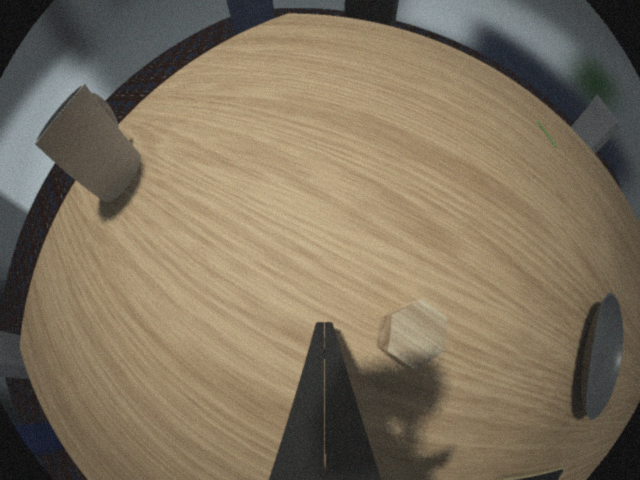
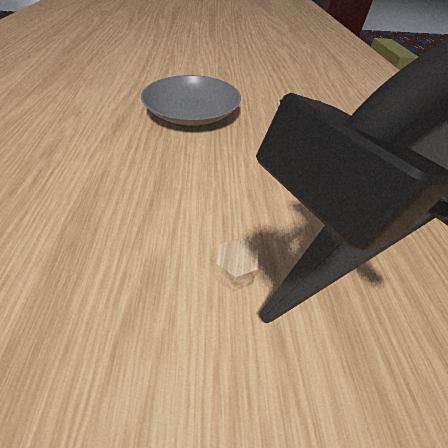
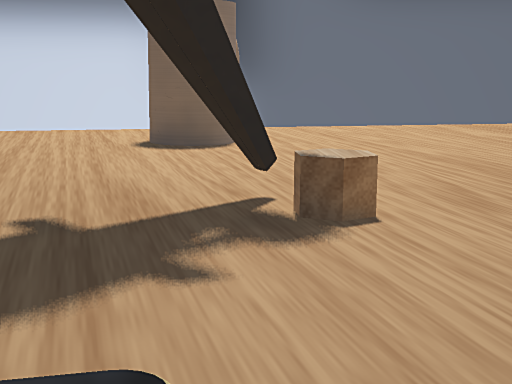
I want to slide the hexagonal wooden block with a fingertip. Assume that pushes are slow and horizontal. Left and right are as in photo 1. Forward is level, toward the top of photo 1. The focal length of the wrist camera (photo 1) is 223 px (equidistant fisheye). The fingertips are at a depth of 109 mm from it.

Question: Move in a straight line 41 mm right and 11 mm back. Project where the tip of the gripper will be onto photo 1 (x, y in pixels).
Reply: (401, 343)

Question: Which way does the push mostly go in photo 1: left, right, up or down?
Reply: right

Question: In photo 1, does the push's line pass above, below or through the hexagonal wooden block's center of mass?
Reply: Below it

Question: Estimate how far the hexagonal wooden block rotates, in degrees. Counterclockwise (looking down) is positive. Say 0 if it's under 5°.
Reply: 29
